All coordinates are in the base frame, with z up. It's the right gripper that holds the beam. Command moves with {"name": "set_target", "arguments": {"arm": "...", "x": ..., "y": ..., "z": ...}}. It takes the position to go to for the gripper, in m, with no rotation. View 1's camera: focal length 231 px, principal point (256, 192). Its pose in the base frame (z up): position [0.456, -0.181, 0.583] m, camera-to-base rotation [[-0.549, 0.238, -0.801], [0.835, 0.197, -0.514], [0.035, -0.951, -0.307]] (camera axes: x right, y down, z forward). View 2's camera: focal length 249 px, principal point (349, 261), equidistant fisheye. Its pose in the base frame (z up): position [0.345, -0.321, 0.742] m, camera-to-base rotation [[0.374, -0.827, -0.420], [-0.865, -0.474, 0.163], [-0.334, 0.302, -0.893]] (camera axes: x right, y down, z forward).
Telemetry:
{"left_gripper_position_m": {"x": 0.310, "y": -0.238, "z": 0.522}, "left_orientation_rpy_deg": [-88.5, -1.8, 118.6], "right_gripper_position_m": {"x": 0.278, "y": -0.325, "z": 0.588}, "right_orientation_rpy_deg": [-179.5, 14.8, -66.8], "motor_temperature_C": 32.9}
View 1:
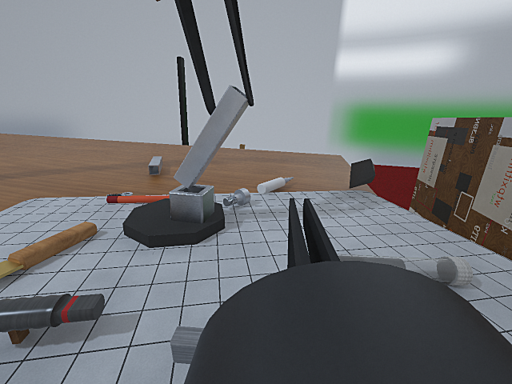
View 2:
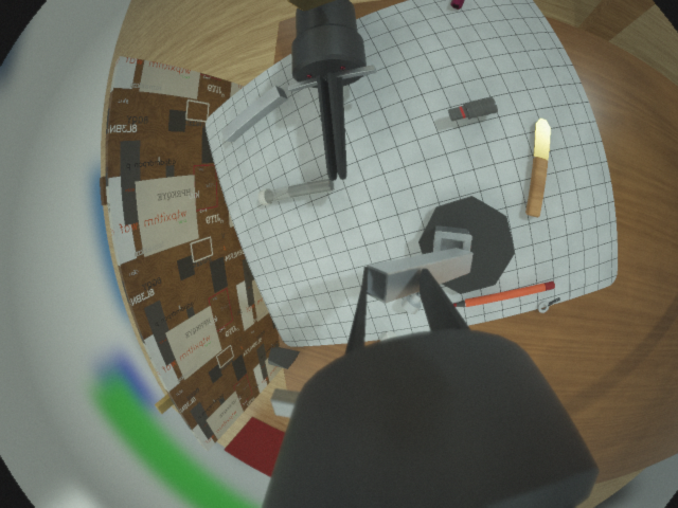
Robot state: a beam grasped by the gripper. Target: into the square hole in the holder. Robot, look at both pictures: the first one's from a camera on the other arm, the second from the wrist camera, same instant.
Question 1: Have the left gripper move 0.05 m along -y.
{"name": "set_target", "arguments": {"arm": "left", "x": 0.310, "y": -0.288, "z": 0.522}}
